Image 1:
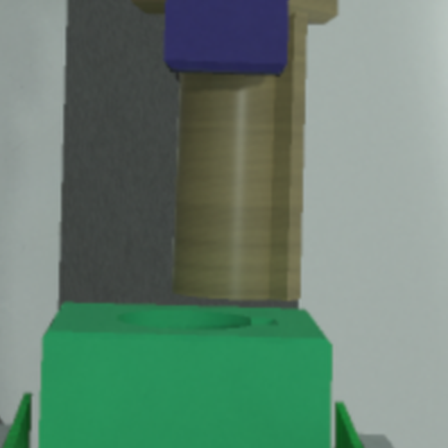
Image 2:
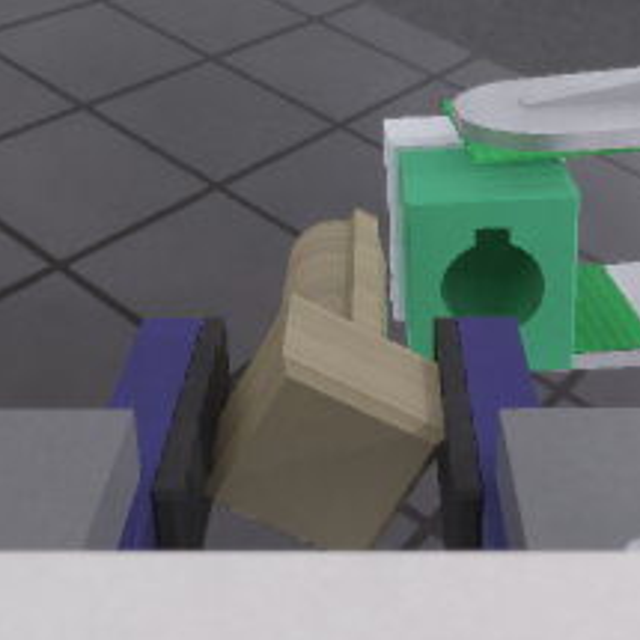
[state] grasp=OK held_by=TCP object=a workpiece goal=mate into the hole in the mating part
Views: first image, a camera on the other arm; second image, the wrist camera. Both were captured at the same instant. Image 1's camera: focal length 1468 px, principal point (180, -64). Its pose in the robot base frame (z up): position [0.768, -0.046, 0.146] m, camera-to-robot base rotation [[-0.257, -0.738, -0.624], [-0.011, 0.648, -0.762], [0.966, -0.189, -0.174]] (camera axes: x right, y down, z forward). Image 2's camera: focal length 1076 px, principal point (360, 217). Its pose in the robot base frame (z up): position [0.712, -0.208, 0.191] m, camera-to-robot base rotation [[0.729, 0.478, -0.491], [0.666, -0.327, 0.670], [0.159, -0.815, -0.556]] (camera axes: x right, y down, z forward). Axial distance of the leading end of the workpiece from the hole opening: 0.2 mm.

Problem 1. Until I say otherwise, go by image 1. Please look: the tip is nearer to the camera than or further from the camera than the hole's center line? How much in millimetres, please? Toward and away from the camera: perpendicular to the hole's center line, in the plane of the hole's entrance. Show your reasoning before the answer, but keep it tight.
Image 1: tip at (227, 293), hole at (186, 319)
Image 2: tip at (337, 264), hole at (492, 289)
Let g be the gap along the axis, d the offset away from image 1's camera, and s the offset to the right in image 1
s ≈ 3.6 mm
In image 1 it looks 2.5 mm out along the axis: 0.99 g + 0.13 d = 2.5
In image 2 it looks -16.0 mm across the axis (right is positive): -0.97 d + 0.26 s = -16.0
Solving: g = 0.2 mm, d = 17.5 mm
=> 17.5 mm further
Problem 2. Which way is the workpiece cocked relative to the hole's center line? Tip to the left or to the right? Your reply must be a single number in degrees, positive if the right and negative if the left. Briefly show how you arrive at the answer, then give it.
Tip at (227, 293)
10 mm back along its center line: (230, 187)
If it were straight, that would be at (229, 187)
The difference has a component of 1.0 px to the right
At about 10.37 px/mm, that's 1.0 / 10.37 = 0.1 mm
Its back end leans asin(0.1 / 10) = 1° that way, so its tip points to the left
=> -1
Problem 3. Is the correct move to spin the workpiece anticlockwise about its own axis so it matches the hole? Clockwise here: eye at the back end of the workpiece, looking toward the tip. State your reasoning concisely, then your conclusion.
Across its tip, its midline runs from (172, 288) to (285, 299)
Matched to the hole, that would run from (162, 291) to (292, 296)
So it's rolled about 31° clockwise
=> Yes
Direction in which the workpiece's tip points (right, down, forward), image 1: [-0.04, 0.99, -0.14]
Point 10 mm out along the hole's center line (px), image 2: (504, 332)
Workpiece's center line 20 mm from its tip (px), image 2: (331, 354)
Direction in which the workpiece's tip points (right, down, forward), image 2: [0.01, -0.38, 0.92]
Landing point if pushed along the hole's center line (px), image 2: (337, 263)
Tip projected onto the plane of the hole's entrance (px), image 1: (227, 295)
